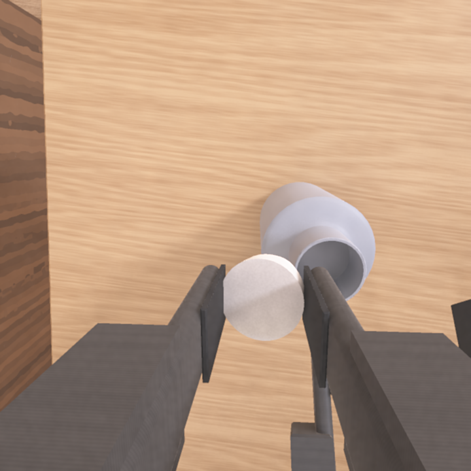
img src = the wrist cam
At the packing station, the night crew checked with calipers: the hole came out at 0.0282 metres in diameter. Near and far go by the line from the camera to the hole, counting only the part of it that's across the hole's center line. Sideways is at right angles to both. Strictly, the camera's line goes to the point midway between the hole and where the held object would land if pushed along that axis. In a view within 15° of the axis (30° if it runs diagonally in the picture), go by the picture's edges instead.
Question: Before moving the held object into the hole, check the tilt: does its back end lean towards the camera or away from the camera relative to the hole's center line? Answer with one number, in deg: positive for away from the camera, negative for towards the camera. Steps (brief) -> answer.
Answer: Leading end at (272, 281)
20 mm back along its center line: (262, 298)
If it were straight, that would be at (275, 303)
The difference has a component of 8.5 px towards the camera
At about 2.7 px/mm, that's 8.5 / 2.7 = 3.1 mm
Its back end leans asin(3.1 / 20) = 9° that way, so its leading end points away from the camera
Answer: -9
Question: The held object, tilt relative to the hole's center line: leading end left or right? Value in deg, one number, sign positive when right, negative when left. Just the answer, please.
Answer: 10
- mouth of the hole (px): (329, 272)
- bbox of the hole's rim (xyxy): [296, 240, 363, 302]
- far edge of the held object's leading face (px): (280, 307)
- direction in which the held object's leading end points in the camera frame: [0.27, -0.15, 0.95]
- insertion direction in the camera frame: [0.05, -0.24, 0.97]
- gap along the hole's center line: 8.9 mm
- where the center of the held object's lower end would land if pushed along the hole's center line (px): (271, 274)
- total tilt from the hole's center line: 14°
